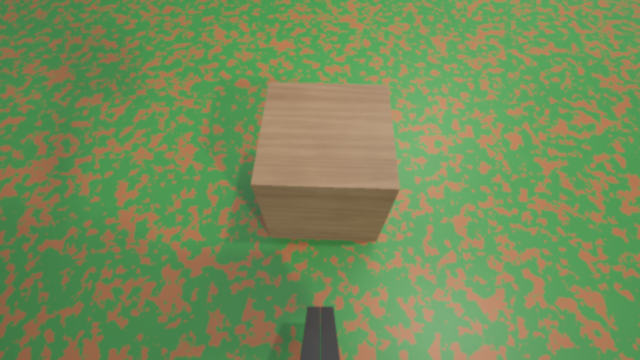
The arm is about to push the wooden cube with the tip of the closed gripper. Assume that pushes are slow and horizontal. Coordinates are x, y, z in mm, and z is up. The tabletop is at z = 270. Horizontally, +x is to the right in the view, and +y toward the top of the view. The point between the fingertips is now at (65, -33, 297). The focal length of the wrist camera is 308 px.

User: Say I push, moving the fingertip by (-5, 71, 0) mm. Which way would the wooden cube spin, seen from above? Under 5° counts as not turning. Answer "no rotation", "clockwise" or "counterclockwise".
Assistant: clockwise
